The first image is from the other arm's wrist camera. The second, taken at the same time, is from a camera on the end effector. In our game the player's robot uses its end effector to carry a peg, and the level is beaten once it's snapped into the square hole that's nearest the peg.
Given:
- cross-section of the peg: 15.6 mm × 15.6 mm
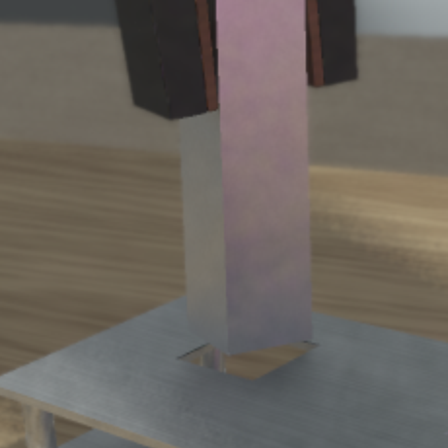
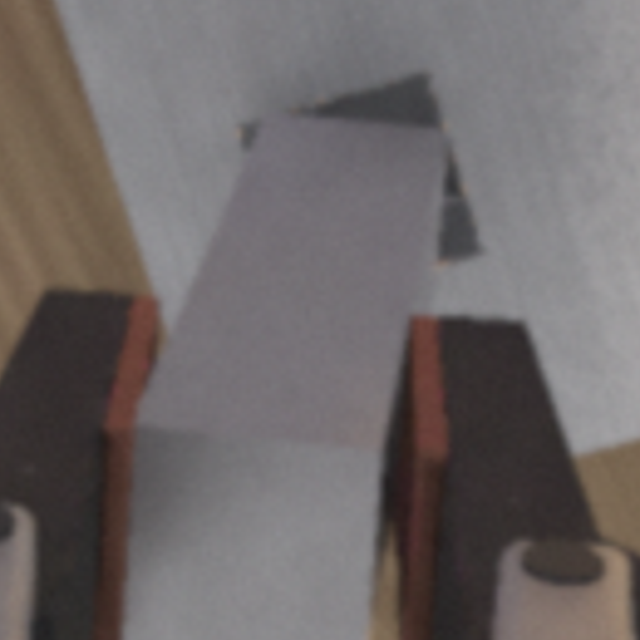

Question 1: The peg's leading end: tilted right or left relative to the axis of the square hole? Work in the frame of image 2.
right
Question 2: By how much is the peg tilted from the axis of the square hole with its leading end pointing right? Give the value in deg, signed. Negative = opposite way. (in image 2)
4
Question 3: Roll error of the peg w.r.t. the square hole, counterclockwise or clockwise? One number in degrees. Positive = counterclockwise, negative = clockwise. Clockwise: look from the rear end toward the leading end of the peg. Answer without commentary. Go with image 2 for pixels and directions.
-21
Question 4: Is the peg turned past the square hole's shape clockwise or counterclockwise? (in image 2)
clockwise
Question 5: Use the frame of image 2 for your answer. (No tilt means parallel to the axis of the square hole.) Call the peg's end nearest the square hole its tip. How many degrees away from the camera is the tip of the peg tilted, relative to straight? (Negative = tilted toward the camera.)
-2°
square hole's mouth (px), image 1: (248, 351)
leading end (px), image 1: (249, 334)
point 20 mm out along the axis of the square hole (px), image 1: (239, 238)
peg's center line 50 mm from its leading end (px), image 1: (239, 39)
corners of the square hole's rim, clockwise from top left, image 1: (177, 358), (244, 326), (319, 344), (253, 379)
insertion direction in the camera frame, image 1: [0.08, 0.97, 0.24]
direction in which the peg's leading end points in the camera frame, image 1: [0.03, 0.98, 0.19]
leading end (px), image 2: (350, 206)
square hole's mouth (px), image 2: (361, 190)
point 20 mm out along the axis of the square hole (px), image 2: (353, 267)
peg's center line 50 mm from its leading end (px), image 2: (277, 454)
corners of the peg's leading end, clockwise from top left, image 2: (267, 112), (447, 129), (433, 300), (256, 281)
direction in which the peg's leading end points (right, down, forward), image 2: [0.10, -0.24, 0.97]
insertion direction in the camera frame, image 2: [0.04, -0.22, 0.98]
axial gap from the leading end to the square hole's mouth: 2.7 mm
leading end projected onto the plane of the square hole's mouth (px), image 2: (351, 197)
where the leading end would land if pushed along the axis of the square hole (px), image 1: (250, 349)
